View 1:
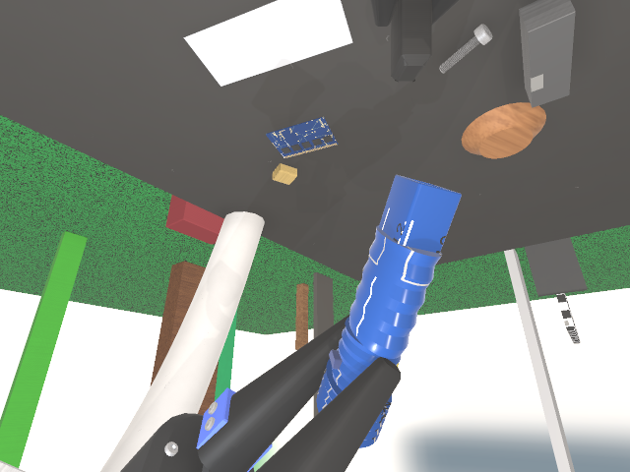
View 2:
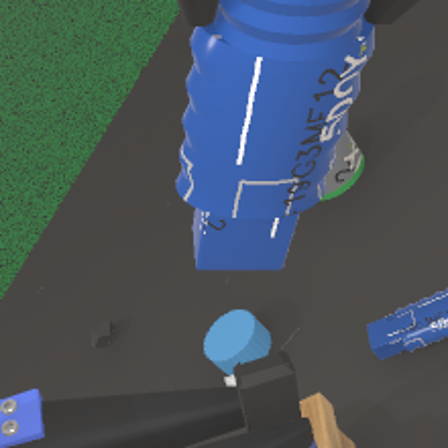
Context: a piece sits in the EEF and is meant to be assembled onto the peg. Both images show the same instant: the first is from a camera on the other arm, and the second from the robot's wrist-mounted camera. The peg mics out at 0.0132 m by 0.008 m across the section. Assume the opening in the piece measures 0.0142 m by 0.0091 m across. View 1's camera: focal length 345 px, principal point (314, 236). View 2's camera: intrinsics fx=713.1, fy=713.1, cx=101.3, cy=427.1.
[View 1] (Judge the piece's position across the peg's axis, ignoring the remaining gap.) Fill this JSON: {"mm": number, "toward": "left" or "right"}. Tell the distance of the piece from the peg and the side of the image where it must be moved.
{"mm": 4.5, "toward": "left"}

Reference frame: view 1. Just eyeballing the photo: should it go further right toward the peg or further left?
It should go further left.

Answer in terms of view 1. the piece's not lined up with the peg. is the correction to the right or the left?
to the left

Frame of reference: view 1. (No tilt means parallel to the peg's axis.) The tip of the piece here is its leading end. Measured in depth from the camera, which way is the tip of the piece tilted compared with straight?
Toward the camera

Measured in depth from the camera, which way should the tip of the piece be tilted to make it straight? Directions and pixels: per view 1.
Away from the camera

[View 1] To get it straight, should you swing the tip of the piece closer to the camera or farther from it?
farther

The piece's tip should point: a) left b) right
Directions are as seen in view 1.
a

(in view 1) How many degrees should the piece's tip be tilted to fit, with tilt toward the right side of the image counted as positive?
-18°

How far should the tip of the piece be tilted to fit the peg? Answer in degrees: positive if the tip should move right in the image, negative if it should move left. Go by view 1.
-18°
